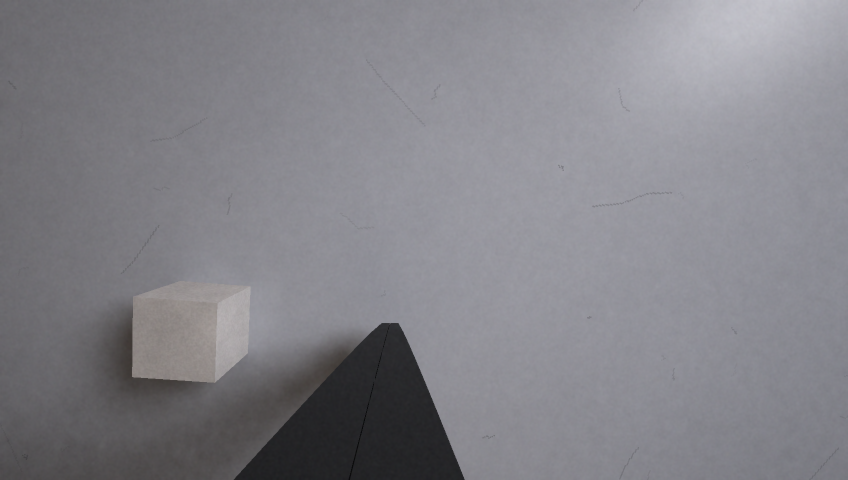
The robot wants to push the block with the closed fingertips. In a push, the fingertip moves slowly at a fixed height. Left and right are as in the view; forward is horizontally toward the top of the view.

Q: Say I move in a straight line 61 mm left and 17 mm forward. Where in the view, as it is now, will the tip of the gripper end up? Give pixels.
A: (225, 297)

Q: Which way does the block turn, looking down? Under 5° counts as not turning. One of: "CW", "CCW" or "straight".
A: CCW
